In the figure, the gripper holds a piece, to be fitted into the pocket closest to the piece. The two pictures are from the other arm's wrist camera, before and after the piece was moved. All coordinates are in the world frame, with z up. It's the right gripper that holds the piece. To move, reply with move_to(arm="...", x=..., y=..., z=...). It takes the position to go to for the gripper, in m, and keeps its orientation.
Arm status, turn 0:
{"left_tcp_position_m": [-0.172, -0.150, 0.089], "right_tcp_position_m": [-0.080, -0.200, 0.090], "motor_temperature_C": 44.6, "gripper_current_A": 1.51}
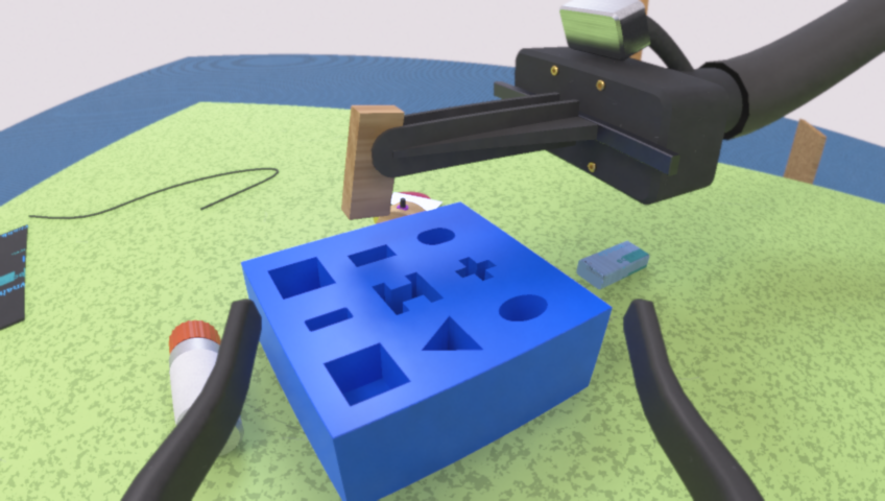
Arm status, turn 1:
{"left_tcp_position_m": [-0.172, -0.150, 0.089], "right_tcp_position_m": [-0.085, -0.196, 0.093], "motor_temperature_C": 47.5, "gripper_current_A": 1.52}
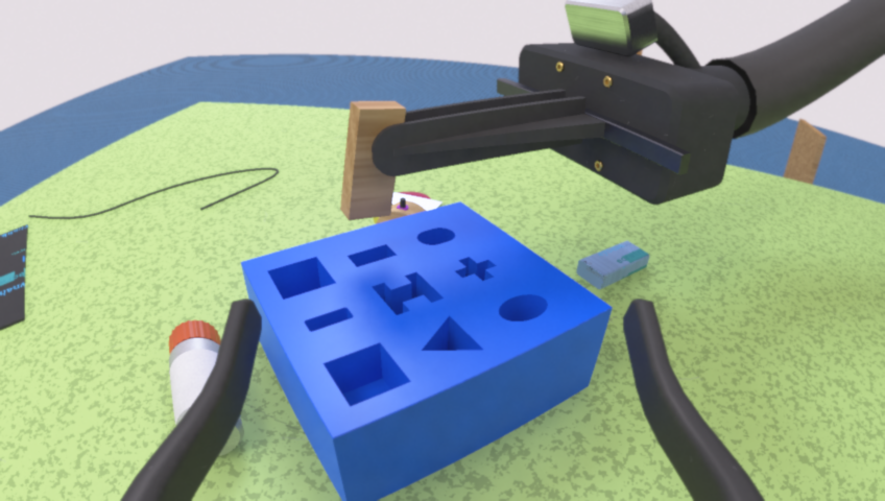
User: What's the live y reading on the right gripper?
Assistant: -0.196 m
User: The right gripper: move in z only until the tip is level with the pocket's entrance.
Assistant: move_to(arm="right", x=-0.085, y=-0.196, z=0.073)
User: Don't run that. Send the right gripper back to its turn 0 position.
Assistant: move_to(arm="right", x=-0.080, y=-0.200, z=0.090)
